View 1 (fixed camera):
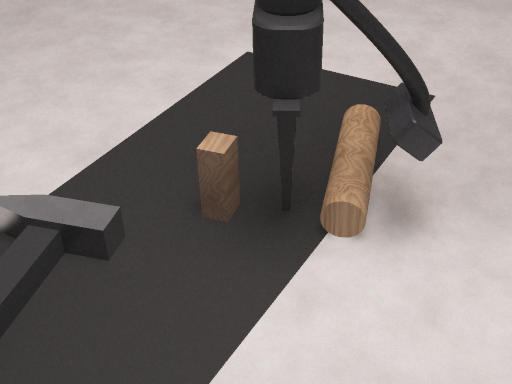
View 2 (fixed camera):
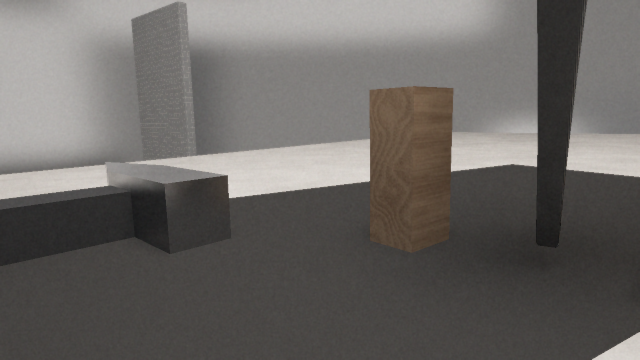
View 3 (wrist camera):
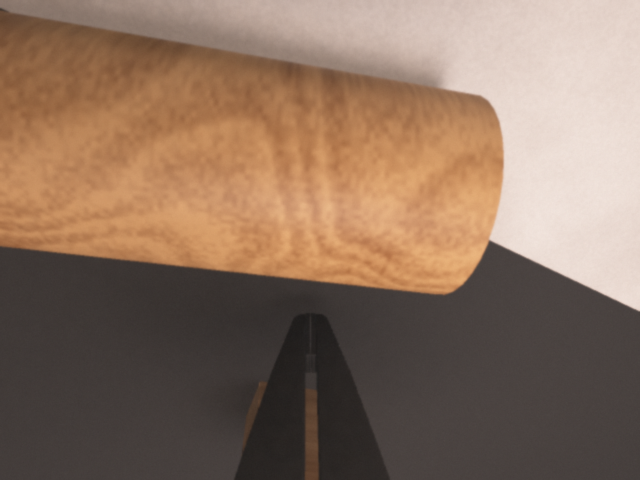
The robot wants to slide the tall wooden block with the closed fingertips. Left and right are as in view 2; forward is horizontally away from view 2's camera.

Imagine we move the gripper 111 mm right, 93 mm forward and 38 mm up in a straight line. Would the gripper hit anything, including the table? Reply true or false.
false
